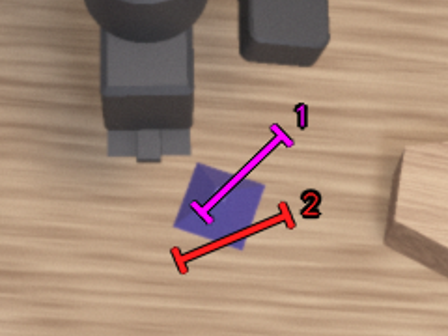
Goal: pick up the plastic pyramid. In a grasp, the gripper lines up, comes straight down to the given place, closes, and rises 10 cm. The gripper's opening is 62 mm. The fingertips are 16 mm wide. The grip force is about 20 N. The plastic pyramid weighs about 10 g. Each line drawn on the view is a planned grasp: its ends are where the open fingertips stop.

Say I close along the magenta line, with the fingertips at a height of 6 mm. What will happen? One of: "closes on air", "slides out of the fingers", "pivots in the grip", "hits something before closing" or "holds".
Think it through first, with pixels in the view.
Open fingertips: [201, 212] and [281, 135]
Way in: a finger hits the plastic pyramid at [200, 207].
Answer: hits something before closing
